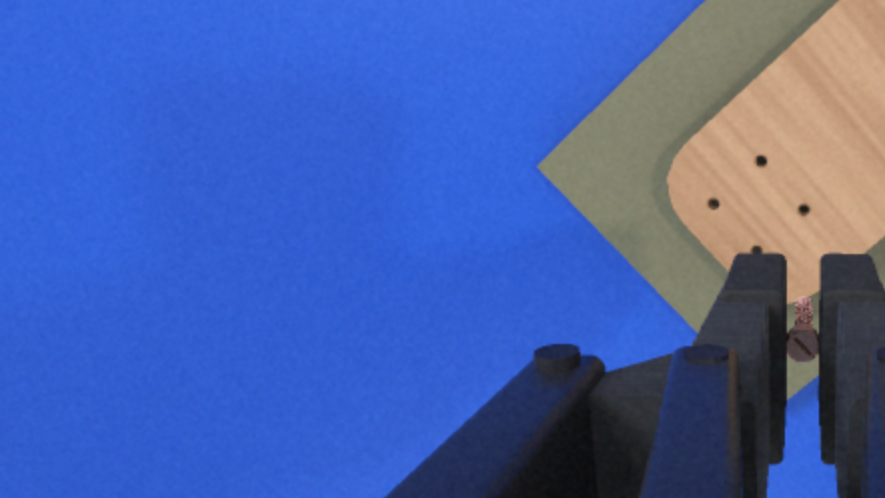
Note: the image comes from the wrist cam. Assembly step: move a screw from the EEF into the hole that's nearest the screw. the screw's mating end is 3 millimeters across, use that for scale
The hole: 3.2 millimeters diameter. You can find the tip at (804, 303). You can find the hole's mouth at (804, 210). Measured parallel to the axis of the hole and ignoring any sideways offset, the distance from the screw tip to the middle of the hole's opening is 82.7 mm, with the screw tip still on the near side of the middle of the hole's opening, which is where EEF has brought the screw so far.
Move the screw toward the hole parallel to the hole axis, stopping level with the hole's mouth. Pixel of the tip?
(806, 216)
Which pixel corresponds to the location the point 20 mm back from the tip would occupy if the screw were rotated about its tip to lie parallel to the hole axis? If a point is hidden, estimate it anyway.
(803, 339)
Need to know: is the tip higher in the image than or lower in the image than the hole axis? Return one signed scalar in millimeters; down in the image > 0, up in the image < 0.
+2
